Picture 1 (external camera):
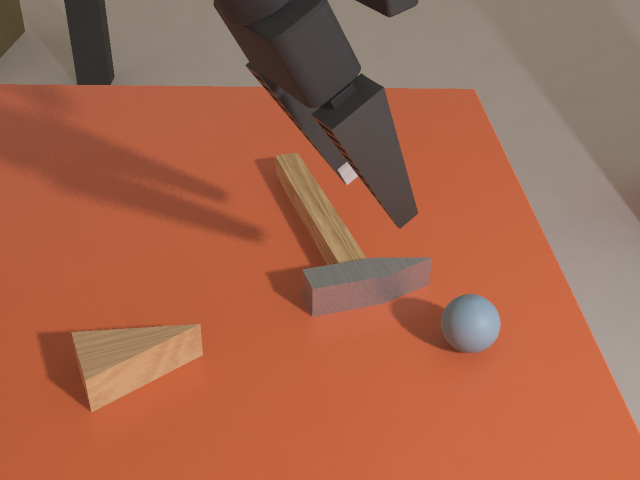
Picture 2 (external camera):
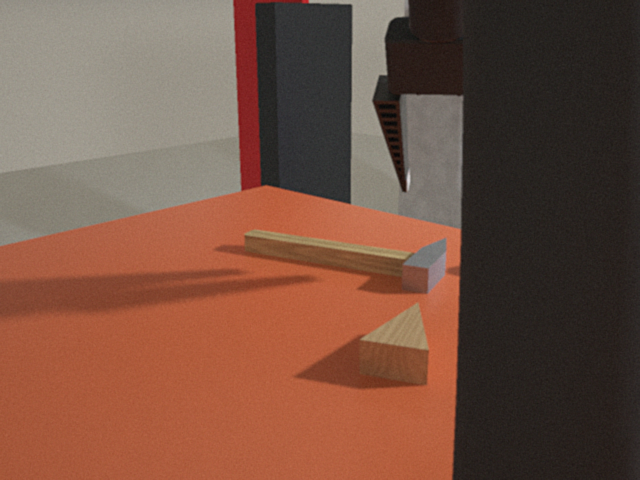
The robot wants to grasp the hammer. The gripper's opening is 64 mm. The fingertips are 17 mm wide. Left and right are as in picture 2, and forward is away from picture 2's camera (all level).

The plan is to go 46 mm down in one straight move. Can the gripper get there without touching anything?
Yes.
